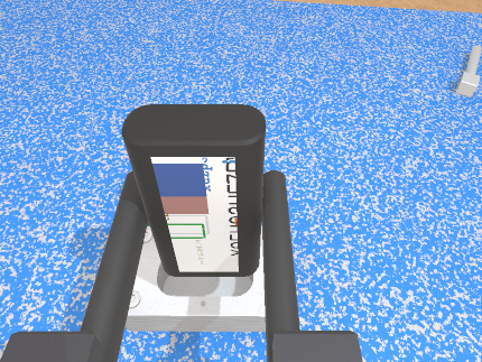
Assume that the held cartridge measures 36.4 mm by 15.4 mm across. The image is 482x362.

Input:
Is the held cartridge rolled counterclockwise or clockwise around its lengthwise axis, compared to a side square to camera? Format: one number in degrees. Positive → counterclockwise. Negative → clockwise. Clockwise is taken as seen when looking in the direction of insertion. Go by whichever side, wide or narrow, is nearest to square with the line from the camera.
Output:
-11
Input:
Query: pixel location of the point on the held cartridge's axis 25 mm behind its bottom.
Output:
(206, 221)
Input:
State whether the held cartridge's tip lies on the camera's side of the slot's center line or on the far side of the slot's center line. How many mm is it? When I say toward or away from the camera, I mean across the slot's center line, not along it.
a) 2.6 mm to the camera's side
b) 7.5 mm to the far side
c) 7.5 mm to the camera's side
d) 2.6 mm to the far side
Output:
a
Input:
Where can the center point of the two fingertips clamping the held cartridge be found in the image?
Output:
(207, 181)
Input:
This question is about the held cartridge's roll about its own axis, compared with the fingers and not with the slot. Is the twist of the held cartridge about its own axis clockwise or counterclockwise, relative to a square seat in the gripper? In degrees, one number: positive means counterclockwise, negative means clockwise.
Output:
0
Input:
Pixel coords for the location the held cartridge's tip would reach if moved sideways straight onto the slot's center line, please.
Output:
(203, 253)
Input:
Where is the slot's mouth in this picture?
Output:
(205, 273)
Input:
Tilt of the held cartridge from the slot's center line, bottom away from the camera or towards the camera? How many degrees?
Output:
2° towards
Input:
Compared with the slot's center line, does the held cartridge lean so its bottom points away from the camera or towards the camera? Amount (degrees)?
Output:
2° towards
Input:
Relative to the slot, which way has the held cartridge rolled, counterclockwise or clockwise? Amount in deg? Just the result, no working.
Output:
0°
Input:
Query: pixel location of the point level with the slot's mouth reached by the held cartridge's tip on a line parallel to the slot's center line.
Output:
(213, 278)
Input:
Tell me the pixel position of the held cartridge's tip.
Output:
(211, 258)
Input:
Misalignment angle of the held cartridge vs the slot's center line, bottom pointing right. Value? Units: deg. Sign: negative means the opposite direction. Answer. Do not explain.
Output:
+1
